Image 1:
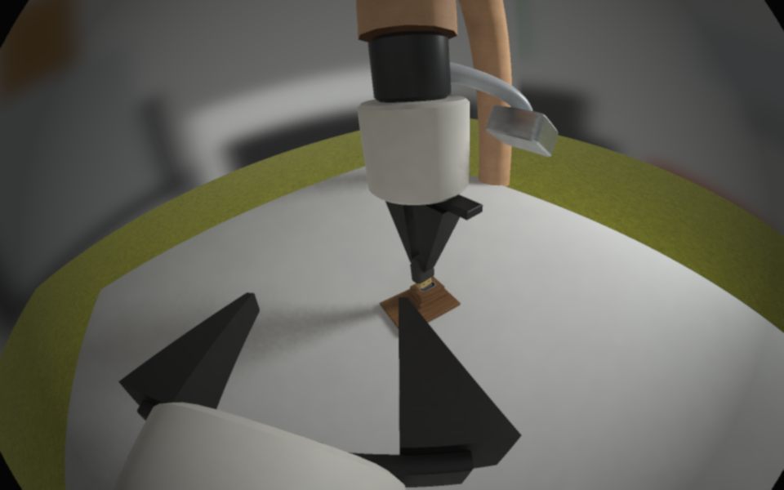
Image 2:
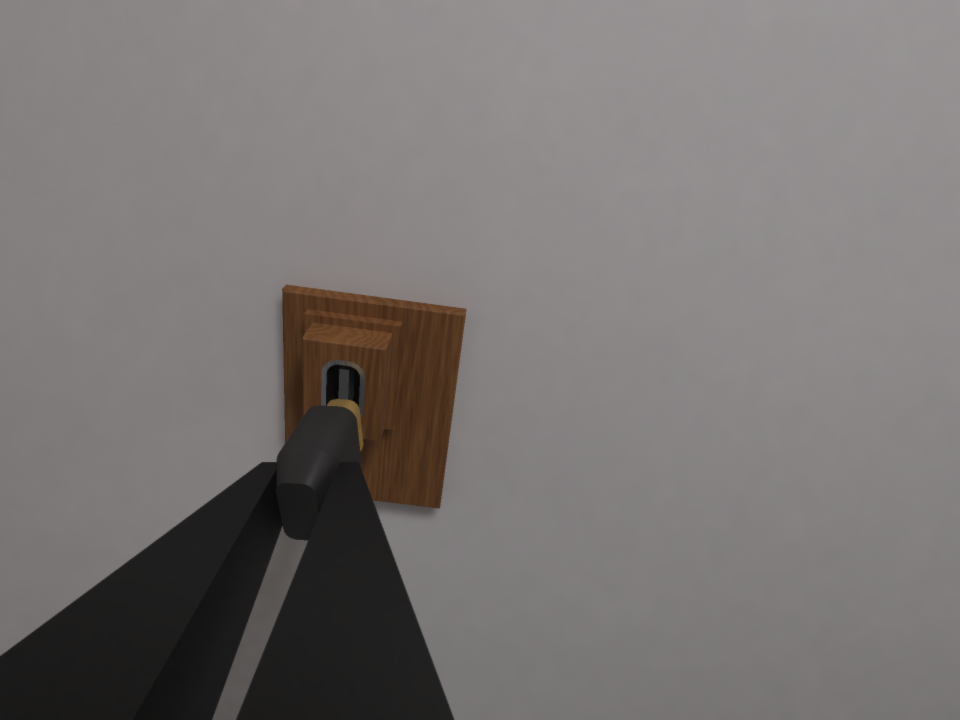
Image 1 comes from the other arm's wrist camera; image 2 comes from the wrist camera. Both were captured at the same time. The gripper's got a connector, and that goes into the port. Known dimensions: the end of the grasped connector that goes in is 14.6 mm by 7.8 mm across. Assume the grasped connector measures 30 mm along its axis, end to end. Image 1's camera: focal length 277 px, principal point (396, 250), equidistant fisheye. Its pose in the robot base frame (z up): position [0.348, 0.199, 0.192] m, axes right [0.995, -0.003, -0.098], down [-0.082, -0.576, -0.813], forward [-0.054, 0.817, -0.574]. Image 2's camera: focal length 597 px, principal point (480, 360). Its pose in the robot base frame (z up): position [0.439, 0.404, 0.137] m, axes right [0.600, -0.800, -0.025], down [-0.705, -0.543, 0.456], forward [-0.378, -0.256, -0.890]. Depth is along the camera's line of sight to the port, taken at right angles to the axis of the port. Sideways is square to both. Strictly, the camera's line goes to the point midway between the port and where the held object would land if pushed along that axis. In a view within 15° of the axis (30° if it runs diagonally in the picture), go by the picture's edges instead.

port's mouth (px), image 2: (342, 392)
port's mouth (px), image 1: (427, 285)
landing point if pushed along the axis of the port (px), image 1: (424, 289)
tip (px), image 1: (423, 284)

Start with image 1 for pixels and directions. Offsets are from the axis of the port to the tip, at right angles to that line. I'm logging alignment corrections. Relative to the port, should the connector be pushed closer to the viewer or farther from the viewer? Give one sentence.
It should be pushed farther from the viewer.
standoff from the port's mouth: 0.007 m
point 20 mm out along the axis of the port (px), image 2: (321, 440)

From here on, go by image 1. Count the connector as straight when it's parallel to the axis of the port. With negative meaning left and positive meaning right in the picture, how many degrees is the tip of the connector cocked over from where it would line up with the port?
2°

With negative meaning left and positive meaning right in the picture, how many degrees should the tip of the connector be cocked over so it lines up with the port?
-2°
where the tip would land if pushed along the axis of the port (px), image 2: (351, 410)
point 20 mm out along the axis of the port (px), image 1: (426, 269)
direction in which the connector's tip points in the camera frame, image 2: [0.09, -0.45, 0.89]

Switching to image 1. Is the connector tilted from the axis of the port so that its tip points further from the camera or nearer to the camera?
nearer

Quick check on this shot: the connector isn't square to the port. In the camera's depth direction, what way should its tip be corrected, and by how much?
Away from the camera, 3°
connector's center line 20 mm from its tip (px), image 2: (317, 479)
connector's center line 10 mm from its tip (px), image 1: (423, 275)

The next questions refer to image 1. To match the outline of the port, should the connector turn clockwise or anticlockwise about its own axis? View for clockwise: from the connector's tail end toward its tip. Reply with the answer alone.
clockwise

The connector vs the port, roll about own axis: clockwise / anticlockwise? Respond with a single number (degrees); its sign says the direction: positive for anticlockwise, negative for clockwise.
8
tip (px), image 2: (345, 425)

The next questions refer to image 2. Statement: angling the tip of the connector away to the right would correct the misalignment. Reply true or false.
false

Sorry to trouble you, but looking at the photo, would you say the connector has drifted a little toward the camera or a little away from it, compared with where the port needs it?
away

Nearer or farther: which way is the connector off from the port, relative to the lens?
Farther
